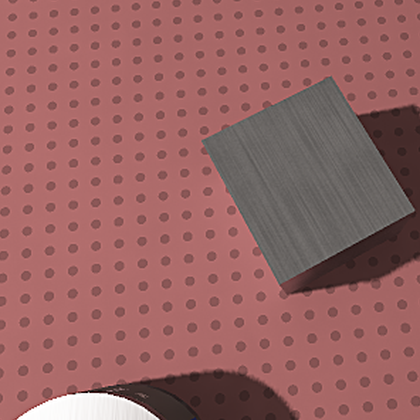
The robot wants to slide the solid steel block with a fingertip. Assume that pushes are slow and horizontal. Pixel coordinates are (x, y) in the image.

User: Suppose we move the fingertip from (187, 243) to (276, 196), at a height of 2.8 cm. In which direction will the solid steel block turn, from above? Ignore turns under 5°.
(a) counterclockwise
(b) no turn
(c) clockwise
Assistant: b
